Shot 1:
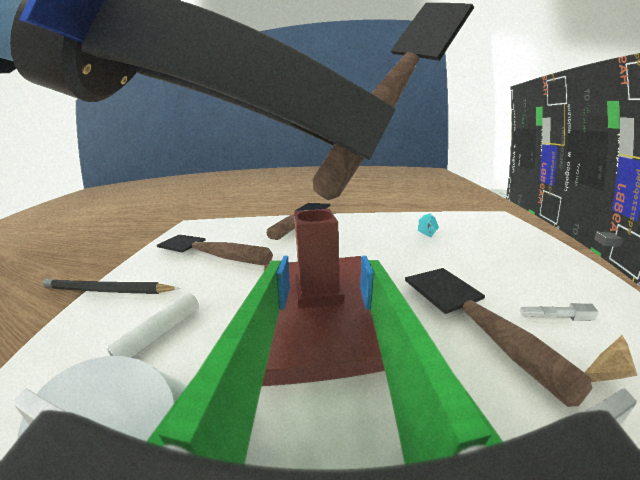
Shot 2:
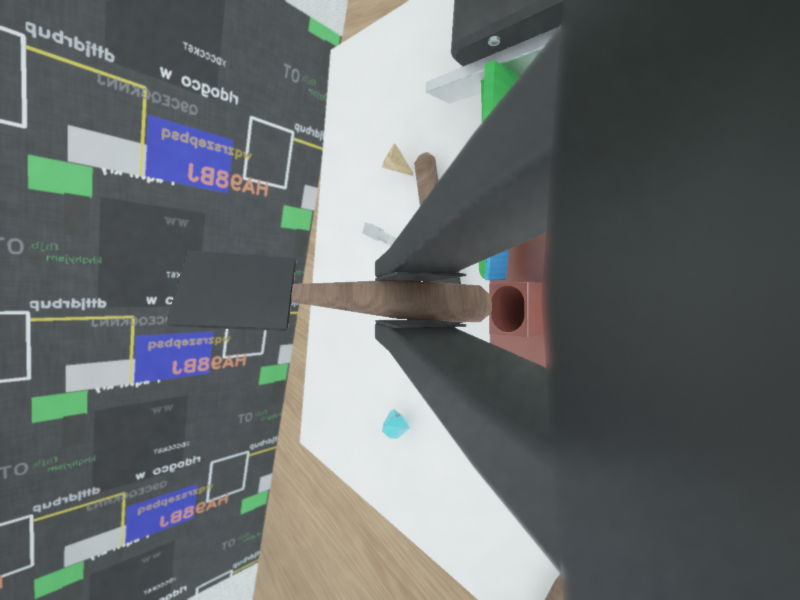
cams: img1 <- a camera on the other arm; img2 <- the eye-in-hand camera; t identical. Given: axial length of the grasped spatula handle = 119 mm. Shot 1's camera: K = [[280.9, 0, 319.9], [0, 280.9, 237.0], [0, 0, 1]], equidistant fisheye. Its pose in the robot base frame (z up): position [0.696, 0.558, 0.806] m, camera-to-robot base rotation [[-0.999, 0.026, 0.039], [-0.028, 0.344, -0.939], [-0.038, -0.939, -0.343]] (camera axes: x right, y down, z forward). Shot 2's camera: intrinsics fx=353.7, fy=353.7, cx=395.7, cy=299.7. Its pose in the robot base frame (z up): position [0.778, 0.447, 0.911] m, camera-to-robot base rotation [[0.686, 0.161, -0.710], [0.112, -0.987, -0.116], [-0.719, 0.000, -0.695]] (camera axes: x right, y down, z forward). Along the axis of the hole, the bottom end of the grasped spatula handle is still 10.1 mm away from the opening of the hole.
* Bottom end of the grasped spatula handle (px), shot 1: (321, 194)
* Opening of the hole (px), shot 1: (314, 215)
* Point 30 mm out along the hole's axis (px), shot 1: (311, 151)
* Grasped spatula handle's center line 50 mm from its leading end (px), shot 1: (381, 102)
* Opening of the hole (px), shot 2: (507, 308)
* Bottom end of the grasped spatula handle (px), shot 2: (487, 304)
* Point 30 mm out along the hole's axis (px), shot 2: (466, 310)
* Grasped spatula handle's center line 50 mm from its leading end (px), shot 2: (368, 297)
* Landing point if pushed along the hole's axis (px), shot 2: (500, 304)
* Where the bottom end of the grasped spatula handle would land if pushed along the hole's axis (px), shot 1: (321, 216)

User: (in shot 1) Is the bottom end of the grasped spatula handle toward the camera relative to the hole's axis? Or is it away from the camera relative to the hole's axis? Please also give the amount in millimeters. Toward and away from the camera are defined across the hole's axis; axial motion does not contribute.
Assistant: Toward, 2 mm

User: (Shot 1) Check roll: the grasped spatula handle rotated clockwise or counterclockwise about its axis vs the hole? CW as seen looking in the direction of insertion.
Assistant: Counterclockwise

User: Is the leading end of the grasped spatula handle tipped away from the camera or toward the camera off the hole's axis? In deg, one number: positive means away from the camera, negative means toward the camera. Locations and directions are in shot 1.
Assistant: -1

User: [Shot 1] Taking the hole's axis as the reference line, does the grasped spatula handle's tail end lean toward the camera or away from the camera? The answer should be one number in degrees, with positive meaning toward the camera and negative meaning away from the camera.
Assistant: -1

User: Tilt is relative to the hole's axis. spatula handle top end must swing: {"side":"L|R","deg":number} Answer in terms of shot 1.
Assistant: {"side":"L","deg":34}

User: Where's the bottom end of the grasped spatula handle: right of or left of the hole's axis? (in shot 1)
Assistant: Right

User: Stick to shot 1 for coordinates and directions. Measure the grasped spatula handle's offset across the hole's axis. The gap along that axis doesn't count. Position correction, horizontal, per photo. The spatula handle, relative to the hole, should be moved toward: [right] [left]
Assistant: Left

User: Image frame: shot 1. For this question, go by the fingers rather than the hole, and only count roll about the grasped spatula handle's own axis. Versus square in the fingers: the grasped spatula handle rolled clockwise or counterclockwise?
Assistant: Counterclockwise
